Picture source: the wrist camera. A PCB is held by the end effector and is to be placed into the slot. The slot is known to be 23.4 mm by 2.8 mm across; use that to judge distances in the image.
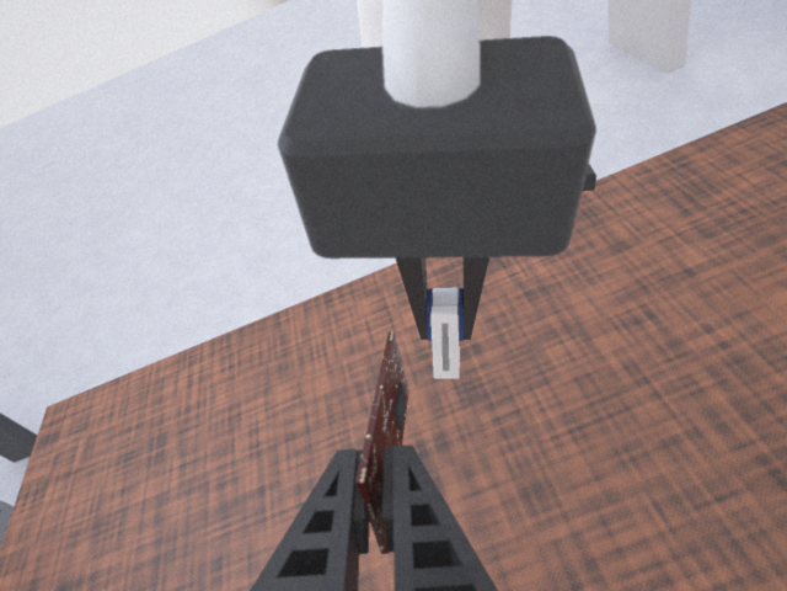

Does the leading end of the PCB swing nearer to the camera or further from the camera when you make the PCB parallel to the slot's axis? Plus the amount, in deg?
0°
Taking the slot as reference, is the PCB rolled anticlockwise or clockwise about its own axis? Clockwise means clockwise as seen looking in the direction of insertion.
anticlockwise
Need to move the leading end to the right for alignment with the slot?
yes
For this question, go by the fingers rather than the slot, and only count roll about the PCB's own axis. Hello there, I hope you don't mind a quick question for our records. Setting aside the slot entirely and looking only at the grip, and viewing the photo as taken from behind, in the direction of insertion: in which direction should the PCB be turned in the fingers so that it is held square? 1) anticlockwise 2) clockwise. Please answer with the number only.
2
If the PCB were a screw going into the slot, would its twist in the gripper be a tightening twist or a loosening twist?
It would be a loosening twist of 8 degrees.
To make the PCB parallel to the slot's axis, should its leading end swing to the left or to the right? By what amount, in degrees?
0°
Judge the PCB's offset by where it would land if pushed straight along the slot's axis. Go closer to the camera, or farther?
Farther.
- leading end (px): [399, 362]
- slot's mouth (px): [445, 347]
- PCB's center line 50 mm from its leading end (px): [376, 498]
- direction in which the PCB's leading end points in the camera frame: [0.11, -0.47, 0.87]
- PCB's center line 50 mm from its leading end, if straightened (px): [376, 498]
